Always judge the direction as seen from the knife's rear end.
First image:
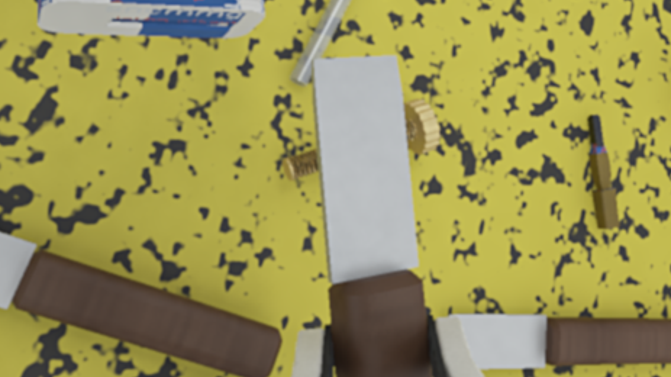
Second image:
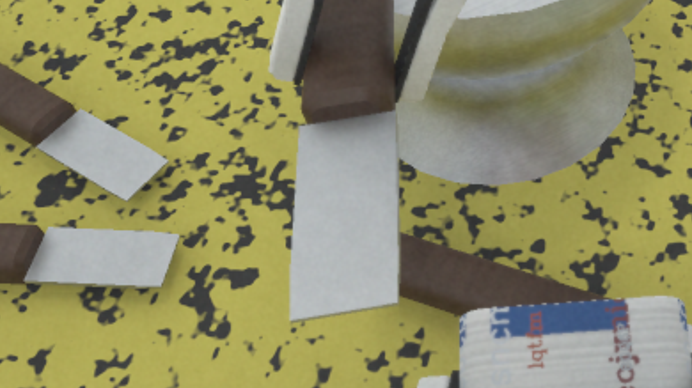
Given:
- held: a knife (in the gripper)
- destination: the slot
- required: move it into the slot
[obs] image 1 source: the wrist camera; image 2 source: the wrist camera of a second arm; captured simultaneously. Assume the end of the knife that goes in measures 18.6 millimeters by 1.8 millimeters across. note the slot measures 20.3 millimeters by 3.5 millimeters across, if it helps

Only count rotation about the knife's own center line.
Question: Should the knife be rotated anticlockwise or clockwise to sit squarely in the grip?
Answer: Anticlockwise
